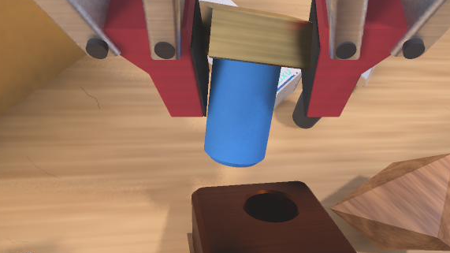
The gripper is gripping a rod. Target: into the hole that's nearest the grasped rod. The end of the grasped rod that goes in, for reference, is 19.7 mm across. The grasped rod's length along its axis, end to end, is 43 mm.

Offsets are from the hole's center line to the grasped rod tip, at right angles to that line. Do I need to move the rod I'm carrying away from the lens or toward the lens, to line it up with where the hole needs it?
I need to move it away from the lens.

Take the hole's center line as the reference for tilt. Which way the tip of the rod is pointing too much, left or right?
It points too much to the left.

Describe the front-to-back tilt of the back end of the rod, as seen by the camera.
Leaning away from the camera

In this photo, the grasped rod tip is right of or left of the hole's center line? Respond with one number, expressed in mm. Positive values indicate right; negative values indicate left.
-14

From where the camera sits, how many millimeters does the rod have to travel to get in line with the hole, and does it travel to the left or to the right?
14 mm, to the right

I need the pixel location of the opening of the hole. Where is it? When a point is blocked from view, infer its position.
(271,205)

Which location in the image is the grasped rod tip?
(233,157)

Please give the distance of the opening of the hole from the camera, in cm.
13.6 cm

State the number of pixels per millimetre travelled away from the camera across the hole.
1.5

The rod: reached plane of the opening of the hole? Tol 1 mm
no

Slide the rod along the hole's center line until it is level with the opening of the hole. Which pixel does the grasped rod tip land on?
(231,212)

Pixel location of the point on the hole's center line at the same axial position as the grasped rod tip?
(277,151)
